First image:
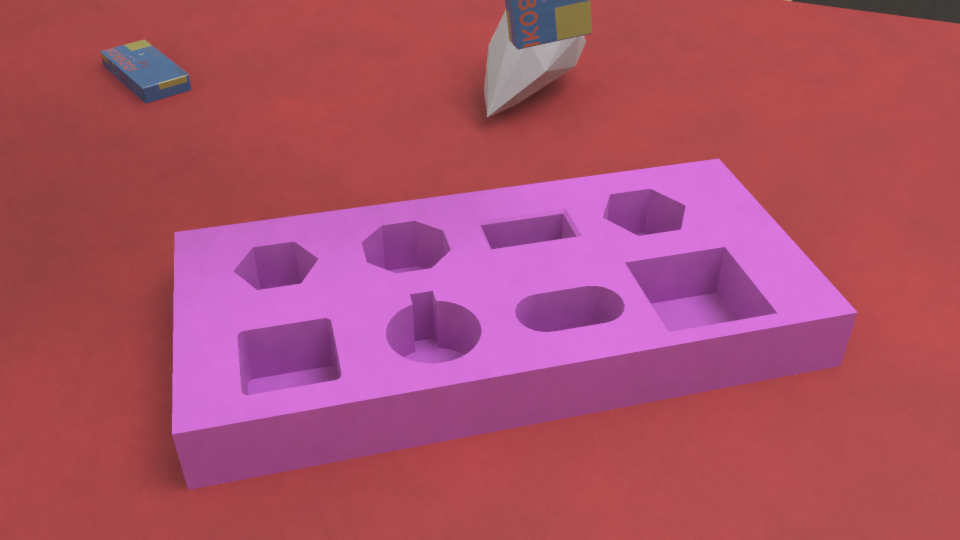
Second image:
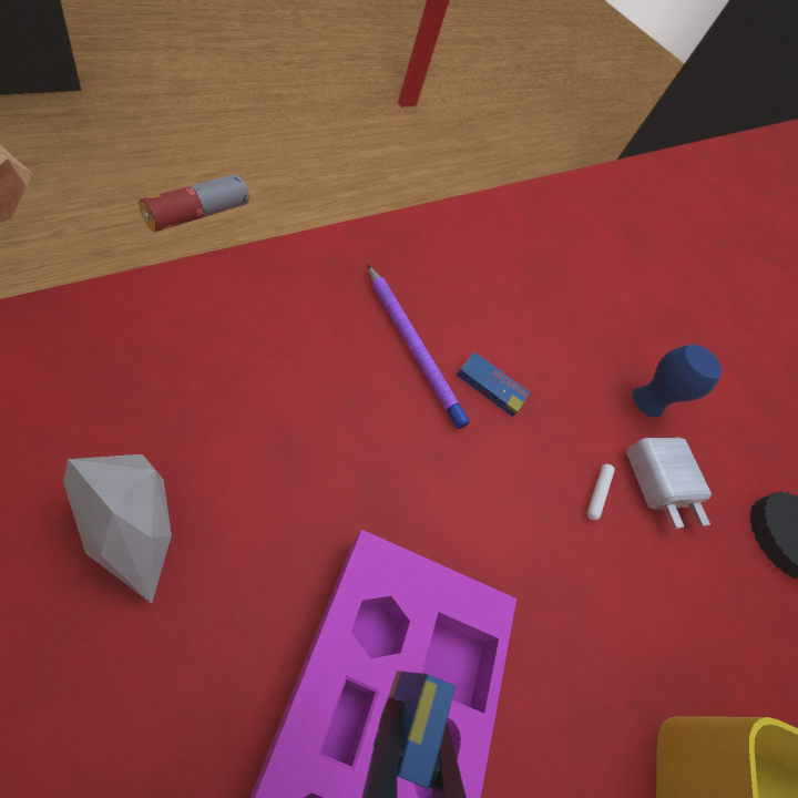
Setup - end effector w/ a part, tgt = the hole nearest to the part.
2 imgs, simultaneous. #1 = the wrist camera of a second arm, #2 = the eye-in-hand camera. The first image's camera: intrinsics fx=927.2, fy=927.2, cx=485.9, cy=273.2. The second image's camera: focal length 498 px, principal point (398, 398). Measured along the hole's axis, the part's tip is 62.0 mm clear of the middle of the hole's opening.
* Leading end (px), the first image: (550, 37)
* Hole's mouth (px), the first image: (528, 228)
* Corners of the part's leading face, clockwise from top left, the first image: (509, 41), (583, 25), (592, 34), (517, 50)
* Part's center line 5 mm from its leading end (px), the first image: (549, 19)
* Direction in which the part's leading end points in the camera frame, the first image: [0.13, 0.82, 0.55]
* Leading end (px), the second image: (396, 711)
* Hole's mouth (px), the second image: (349, 721)
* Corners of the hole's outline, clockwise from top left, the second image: (347, 679), (376, 691), (352, 766), (321, 753)
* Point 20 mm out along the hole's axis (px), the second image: (360, 722)
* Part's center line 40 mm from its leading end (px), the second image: (421, 725)
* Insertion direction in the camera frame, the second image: [-0.28, 0.51, 0.81]
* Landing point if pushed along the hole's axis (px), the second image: (354, 711)
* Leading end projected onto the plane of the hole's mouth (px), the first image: (541, 227)
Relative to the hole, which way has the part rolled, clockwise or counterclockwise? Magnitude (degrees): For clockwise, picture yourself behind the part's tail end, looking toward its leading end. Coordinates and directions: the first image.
0.0°
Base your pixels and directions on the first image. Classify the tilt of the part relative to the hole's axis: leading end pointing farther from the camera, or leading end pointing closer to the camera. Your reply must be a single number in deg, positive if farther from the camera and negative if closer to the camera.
-3.1
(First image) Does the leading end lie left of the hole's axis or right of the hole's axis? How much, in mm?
Right, 4 mm
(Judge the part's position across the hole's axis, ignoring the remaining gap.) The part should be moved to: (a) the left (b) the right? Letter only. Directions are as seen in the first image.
a
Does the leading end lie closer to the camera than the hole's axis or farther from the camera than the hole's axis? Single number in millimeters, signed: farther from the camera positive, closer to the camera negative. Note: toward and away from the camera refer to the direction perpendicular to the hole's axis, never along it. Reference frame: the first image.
1
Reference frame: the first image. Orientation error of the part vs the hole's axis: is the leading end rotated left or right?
Right
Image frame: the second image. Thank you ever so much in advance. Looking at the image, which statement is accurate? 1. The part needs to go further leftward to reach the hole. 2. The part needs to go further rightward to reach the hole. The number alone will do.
1
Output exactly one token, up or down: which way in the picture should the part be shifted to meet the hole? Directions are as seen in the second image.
down
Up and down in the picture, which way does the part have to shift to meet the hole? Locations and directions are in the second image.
Down
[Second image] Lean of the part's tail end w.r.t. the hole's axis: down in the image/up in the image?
Down
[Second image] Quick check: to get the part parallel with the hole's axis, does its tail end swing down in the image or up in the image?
Up
